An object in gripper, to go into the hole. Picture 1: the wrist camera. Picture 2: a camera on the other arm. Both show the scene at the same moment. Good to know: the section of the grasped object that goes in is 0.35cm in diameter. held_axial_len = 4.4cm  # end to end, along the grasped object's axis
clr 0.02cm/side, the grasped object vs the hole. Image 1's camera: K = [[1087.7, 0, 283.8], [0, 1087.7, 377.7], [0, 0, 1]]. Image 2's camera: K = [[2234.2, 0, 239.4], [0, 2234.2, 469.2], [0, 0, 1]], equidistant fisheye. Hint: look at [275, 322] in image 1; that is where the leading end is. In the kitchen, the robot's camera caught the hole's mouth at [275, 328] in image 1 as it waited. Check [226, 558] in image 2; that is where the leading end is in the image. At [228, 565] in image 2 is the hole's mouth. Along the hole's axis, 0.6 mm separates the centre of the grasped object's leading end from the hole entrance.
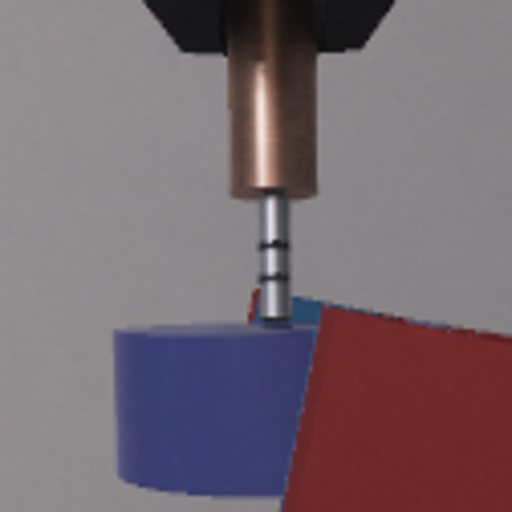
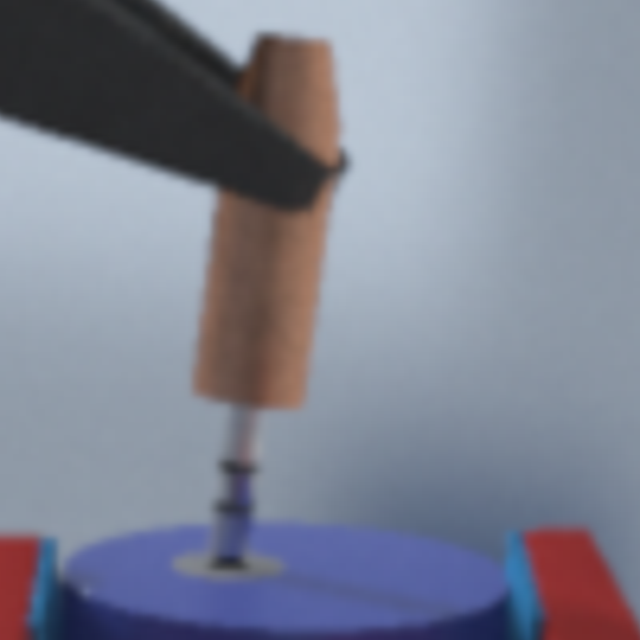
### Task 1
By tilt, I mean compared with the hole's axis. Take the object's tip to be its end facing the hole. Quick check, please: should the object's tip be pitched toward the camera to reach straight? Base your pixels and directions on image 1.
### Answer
No
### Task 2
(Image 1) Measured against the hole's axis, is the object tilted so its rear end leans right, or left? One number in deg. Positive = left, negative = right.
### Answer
-0.3
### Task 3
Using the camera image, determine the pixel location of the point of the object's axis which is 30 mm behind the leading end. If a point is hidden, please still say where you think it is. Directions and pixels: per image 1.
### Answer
[271, 48]
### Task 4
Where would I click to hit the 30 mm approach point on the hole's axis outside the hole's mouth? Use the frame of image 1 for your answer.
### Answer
[270, 47]
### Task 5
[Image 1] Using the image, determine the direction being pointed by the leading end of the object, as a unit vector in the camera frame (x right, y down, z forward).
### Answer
[0.01, 1.00, -0.02]
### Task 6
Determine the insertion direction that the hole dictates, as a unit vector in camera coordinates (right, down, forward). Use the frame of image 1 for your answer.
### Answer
[0.02, 1.00, 0.09]
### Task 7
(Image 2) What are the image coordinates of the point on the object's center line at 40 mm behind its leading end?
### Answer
[288, 86]
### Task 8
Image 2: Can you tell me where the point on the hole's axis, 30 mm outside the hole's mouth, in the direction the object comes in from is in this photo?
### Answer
[237, 211]
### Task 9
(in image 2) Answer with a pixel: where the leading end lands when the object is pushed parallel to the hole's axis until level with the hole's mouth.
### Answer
[226, 565]
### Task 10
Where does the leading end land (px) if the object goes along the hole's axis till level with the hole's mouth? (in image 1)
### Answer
[275, 328]
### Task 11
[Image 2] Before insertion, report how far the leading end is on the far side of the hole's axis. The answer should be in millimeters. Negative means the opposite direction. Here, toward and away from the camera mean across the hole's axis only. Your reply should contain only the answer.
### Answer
0
